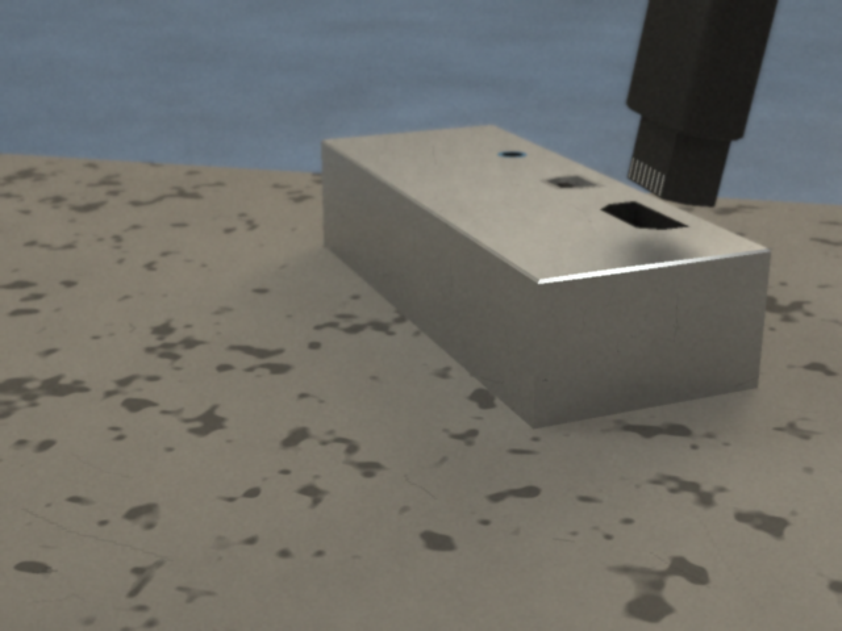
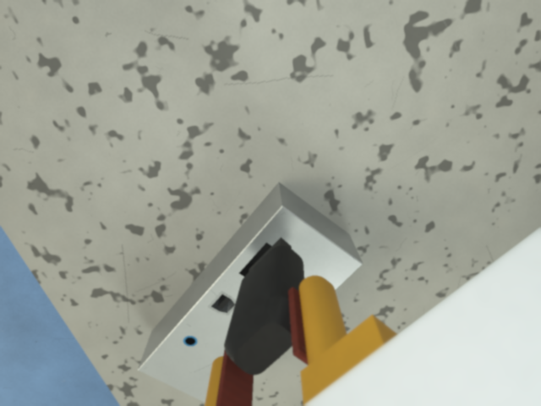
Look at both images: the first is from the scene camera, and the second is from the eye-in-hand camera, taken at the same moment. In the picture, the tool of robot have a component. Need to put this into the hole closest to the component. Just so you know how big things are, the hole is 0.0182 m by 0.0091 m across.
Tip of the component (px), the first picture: (665, 190)
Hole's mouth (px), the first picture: (639, 216)
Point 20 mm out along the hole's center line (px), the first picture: (646, 103)
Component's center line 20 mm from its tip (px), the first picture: (693, 74)
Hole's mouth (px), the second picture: (261, 263)
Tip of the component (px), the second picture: (273, 260)
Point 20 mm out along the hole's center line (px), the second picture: (261, 296)
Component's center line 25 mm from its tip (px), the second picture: (269, 295)
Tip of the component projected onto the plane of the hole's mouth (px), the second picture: (272, 251)
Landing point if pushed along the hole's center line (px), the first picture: (663, 227)
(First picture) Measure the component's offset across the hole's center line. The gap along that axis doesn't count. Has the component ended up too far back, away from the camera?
No
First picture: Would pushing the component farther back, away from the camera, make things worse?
No
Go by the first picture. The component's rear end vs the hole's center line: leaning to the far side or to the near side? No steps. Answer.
Far side
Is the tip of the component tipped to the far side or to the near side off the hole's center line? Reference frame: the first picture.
Near side
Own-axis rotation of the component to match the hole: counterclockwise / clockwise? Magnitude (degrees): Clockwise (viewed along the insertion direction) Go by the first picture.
3° counterclockwise
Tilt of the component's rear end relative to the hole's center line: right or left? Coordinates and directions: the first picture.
Right
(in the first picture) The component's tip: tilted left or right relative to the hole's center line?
Left
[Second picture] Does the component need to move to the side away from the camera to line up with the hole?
Yes
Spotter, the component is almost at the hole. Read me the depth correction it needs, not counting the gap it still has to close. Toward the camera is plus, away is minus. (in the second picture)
-5.8 mm
